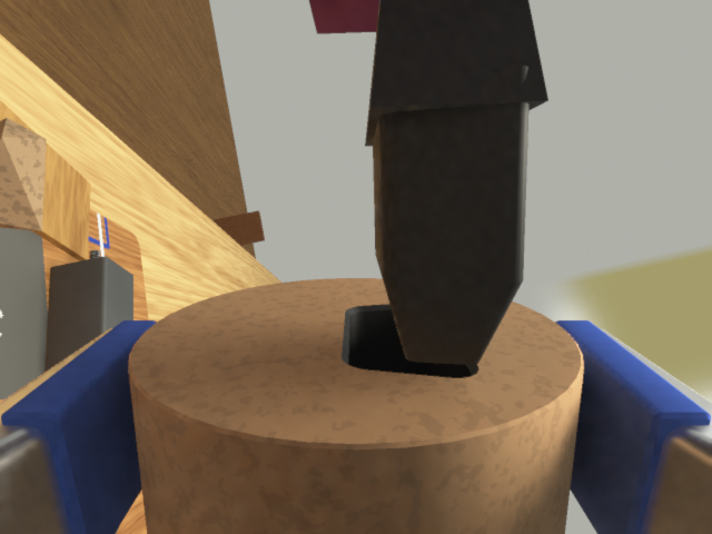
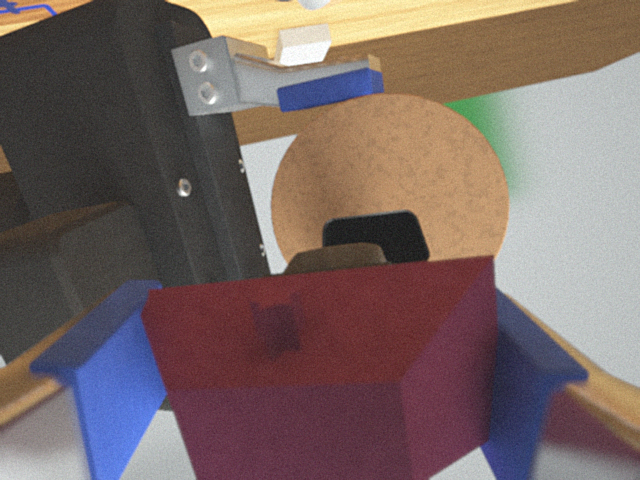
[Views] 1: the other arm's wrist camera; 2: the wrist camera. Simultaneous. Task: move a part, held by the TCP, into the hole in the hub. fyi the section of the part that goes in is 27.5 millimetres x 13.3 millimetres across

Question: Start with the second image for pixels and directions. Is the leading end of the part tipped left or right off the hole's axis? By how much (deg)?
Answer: 1° left
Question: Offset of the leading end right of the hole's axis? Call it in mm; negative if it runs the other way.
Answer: -6.3
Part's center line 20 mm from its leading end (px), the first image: (431, 182)
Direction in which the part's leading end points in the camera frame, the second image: [0.17, -0.31, 0.94]
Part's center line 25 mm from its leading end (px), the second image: (330, 298)
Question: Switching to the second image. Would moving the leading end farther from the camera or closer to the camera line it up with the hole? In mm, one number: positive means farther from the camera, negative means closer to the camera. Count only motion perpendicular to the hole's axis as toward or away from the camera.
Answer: -6.4
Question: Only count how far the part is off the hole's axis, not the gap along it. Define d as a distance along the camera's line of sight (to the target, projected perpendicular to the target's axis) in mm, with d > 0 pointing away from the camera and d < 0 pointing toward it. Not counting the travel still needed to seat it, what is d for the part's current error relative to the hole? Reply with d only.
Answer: 6.4
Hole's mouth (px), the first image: (399, 331)
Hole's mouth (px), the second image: (371, 242)
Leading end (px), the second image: (343, 258)
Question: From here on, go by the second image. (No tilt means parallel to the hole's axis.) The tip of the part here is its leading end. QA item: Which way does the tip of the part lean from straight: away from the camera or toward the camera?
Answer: The tip leans 3° away from the camera.
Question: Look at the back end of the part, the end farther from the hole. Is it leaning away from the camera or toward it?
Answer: Toward it
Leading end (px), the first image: (431, 340)
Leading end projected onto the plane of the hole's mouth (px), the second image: (344, 256)
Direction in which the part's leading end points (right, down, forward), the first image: [0.03, 0.99, 0.16]
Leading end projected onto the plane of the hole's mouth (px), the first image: (431, 353)
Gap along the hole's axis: 1.8 mm
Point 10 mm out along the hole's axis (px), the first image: (400, 265)
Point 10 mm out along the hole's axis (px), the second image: (368, 255)
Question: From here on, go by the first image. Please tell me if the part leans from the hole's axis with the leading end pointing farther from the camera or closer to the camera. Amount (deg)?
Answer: 2° closer
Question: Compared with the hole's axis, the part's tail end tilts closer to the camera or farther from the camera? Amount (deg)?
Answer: 2° farther
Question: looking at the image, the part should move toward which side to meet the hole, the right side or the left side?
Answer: the left side
